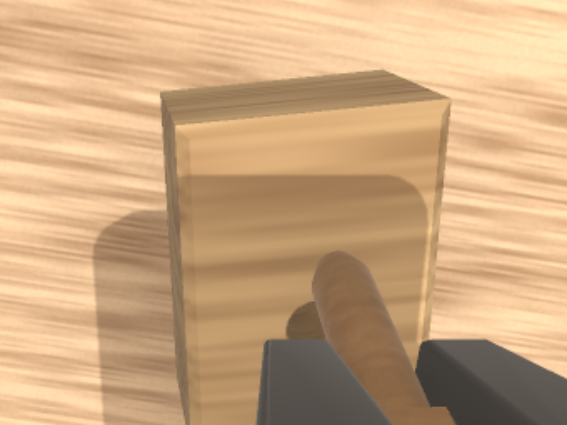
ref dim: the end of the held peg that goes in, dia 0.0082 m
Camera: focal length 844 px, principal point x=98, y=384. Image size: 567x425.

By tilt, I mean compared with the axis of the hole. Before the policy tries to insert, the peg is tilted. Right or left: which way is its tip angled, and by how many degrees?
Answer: Right, 4 degrees
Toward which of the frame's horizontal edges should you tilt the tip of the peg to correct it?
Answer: Toward the bottom edge
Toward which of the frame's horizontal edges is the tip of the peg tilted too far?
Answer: Toward the top edge
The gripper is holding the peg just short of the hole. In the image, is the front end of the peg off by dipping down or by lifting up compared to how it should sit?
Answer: up
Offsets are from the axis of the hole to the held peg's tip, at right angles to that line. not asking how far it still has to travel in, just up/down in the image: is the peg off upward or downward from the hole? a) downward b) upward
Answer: b
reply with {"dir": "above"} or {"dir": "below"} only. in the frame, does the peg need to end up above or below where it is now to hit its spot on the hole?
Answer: {"dir": "below"}
